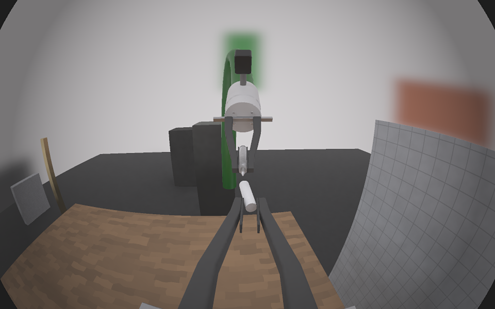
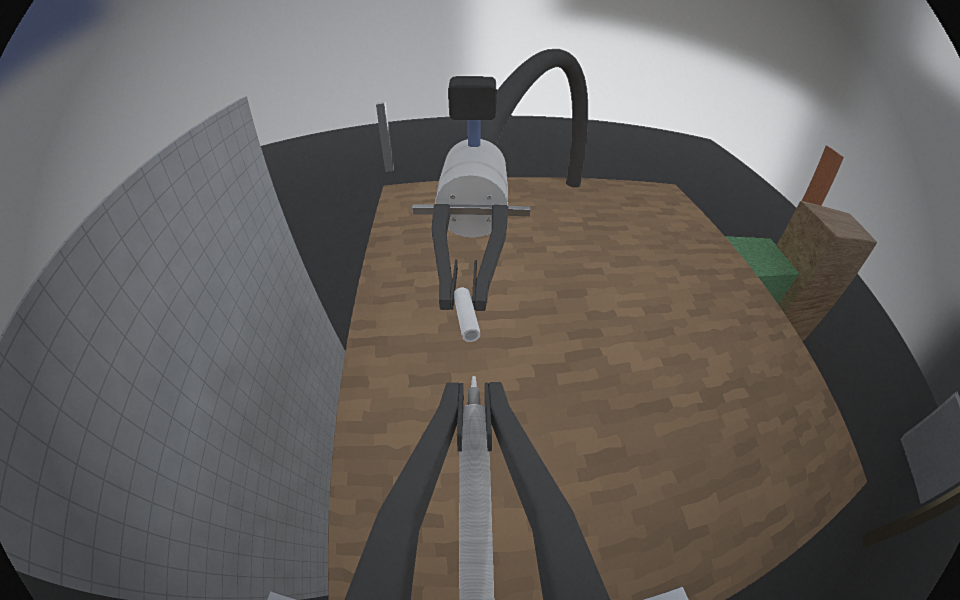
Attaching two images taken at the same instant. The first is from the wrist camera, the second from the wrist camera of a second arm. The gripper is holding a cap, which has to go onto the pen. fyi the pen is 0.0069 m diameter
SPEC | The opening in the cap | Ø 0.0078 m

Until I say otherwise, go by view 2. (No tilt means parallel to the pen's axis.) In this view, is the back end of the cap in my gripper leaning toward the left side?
Yes

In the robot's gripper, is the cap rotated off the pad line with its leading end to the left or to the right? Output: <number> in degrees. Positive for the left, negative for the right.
-12

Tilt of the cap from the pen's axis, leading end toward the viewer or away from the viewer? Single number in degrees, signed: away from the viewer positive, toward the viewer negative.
-6

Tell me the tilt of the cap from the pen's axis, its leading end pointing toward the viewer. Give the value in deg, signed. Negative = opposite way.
6

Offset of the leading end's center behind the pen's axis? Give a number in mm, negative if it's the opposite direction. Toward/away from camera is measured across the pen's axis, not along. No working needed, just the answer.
-1.2
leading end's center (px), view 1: [243, 184]
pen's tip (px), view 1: [242, 175]
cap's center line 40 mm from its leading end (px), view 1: [251, 206]
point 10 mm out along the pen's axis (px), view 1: [242, 178]
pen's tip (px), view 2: [473, 377]
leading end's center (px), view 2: [471, 335]
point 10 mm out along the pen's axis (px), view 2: [473, 362]
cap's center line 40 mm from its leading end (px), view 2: [461, 295]
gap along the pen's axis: 28.5 mm
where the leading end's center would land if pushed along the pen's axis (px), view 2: [471, 376]
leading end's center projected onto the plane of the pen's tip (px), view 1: [243, 174]

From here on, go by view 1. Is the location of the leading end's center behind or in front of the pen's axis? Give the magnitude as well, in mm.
in front, 1.2 mm
